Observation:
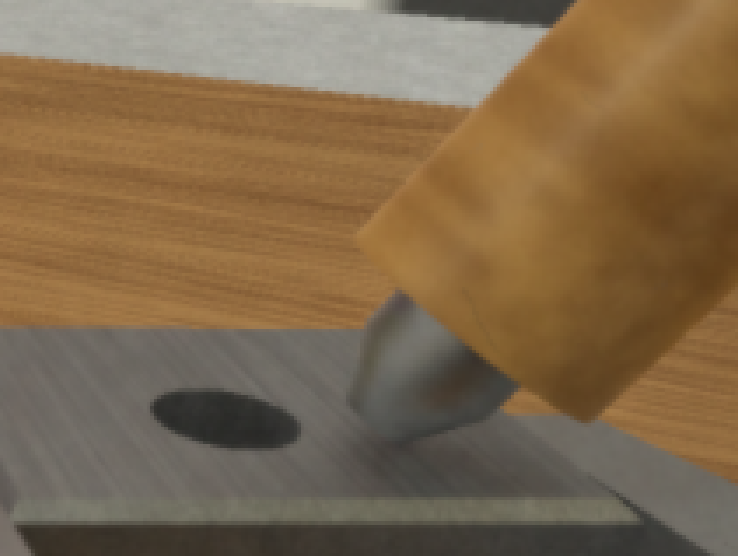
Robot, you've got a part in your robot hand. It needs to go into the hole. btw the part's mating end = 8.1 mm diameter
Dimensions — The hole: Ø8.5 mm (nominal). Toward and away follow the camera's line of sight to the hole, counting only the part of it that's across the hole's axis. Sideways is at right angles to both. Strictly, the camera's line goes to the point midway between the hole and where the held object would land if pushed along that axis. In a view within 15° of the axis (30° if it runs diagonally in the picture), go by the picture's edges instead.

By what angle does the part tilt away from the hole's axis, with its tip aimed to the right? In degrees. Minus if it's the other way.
-33
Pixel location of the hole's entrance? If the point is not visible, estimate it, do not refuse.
(225, 418)
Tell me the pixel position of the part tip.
(373, 420)
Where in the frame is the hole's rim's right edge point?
(301, 432)
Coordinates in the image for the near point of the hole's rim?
(218, 446)
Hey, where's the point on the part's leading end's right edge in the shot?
(401, 443)
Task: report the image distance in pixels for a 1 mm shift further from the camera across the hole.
6.6
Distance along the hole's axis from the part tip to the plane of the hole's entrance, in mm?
1 mm
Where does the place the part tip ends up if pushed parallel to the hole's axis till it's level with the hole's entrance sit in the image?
(370, 440)
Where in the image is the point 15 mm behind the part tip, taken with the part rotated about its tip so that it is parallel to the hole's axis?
(409, 174)
